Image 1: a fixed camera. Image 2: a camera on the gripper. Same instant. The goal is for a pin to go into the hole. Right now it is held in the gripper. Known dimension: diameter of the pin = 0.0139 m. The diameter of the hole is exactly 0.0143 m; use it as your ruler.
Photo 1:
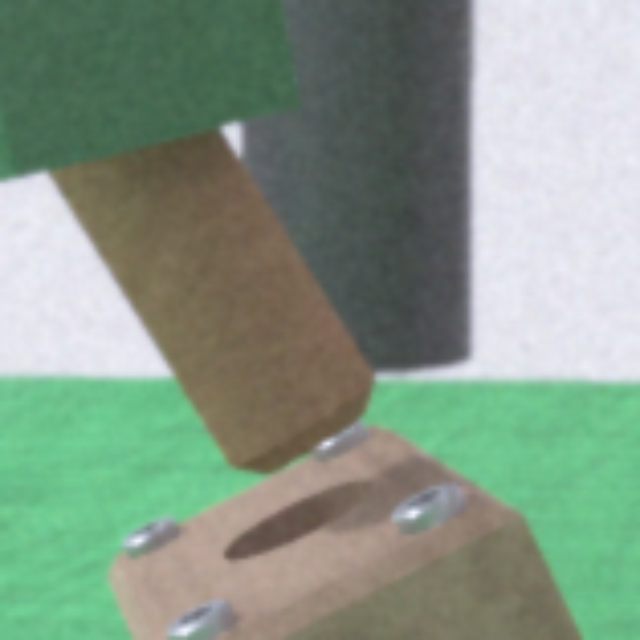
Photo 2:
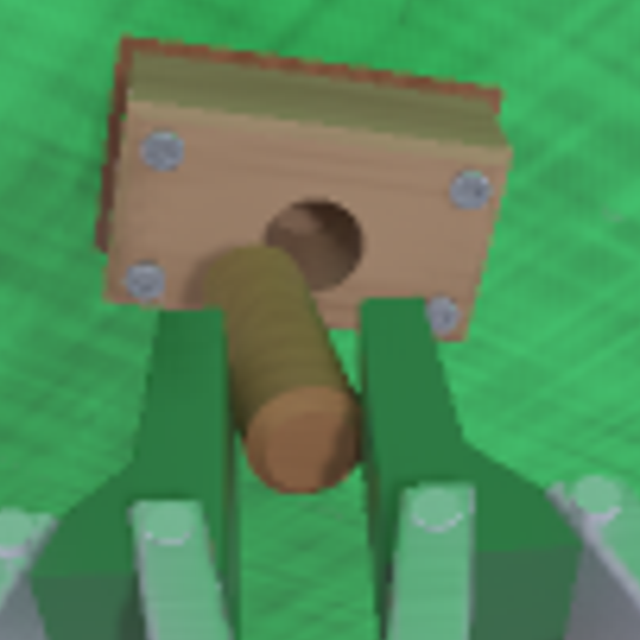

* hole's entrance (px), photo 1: [297, 519]
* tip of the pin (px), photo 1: [315, 443]
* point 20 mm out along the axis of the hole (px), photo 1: [194, 314]
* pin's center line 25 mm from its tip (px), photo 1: [154, 184]
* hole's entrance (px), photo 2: [313, 246]
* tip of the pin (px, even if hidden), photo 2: [250, 286]
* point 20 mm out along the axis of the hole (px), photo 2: [325, 319]
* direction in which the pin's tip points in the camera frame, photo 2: [-0.15, -0.39, 0.91]
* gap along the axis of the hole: 7 mm
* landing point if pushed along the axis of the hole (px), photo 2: [249, 262]
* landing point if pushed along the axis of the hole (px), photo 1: [351, 515]
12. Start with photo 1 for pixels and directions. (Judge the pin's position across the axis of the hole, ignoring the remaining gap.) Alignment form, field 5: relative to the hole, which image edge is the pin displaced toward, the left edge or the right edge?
Right edge
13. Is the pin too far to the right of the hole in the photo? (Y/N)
Y
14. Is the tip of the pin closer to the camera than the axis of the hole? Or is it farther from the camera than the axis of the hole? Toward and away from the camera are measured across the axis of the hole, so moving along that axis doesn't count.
closer
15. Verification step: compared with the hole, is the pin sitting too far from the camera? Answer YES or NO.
NO
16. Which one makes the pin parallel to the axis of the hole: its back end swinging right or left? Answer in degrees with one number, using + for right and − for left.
+5.1
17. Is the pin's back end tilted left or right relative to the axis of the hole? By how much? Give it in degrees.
left, 5.1°
